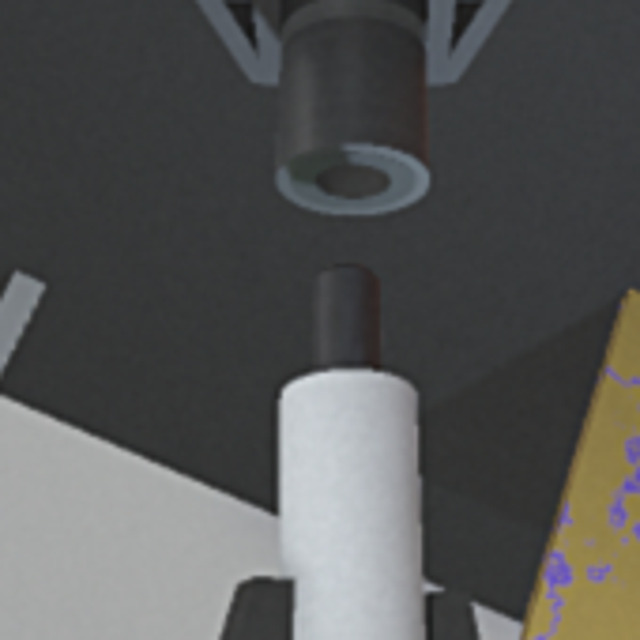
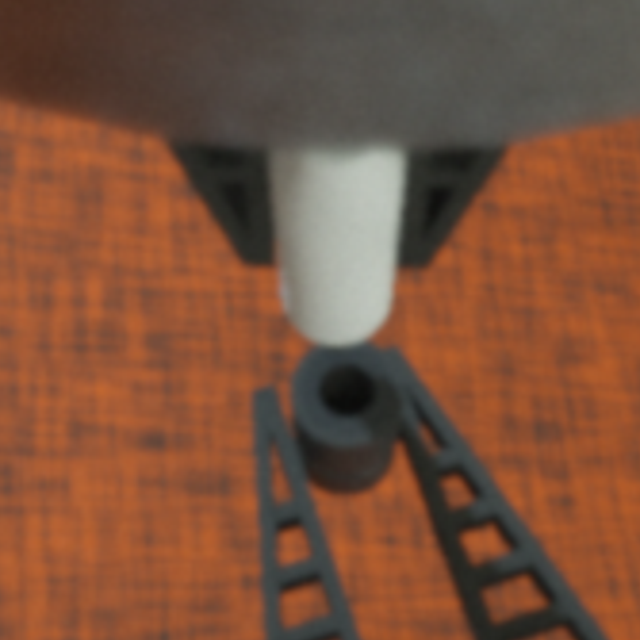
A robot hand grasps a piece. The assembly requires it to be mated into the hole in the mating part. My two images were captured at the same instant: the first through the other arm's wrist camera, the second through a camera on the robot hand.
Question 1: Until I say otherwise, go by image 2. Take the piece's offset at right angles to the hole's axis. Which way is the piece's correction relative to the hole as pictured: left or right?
Right
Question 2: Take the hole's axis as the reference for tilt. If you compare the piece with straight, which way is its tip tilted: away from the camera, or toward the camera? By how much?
Away from the camera, 3 degrees
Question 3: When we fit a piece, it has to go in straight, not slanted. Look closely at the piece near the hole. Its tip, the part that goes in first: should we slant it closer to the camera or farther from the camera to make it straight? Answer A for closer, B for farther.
A
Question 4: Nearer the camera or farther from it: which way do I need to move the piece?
Nearer the camera.
